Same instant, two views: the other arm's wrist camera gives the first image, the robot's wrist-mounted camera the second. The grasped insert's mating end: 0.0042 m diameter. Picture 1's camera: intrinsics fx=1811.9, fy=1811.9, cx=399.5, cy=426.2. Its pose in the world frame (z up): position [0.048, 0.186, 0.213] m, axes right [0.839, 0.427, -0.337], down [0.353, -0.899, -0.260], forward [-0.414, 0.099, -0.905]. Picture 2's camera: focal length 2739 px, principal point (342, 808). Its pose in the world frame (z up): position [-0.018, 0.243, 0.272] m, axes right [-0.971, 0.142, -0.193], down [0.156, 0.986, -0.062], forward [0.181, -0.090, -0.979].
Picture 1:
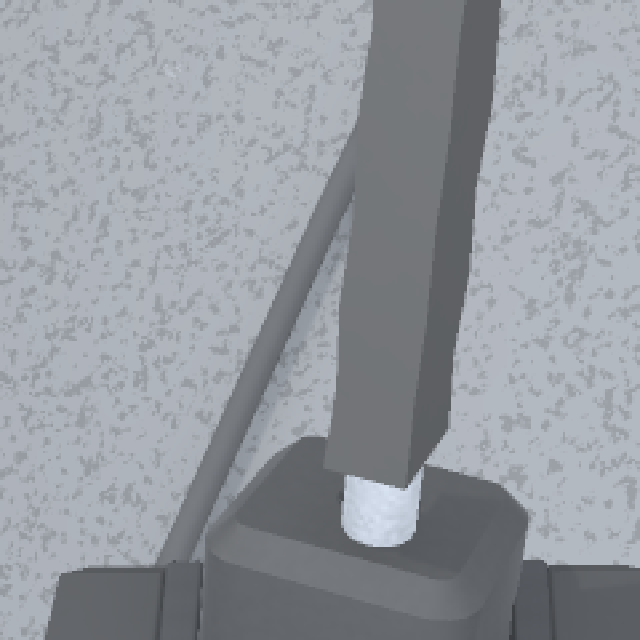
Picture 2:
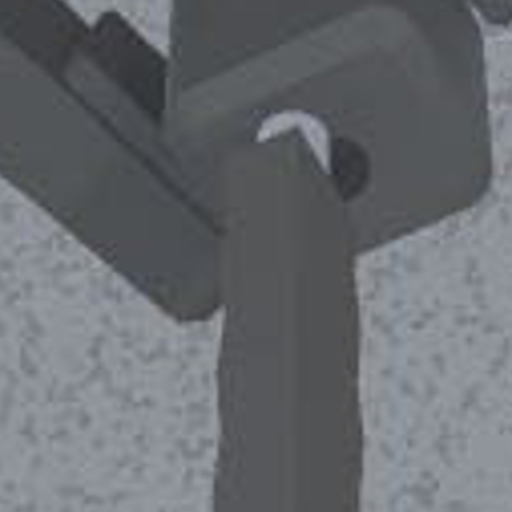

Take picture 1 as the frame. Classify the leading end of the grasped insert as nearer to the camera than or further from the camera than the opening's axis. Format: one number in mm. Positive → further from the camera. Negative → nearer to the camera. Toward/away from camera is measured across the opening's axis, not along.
-3.0
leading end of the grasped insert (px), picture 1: (378, 527)
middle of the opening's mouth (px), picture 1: (380, 501)
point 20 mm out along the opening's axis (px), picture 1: (419, 175)
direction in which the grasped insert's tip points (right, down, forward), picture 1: [-0.11, 0.87, 0.48]
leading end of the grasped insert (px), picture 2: (292, 141)
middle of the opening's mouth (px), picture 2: (329, 172)
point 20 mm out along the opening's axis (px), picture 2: (331, 387)
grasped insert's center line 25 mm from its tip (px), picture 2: (291, 416)
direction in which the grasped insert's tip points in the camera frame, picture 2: [-0.01, -0.73, 0.69]
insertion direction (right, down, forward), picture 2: [-0.01, -0.73, 0.69]
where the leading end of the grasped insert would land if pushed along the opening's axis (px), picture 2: (292, 139)
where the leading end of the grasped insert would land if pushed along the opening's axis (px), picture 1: (377, 529)

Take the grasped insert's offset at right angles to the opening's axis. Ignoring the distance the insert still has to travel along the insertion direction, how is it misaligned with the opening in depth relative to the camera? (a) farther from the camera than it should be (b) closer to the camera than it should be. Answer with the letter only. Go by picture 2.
b
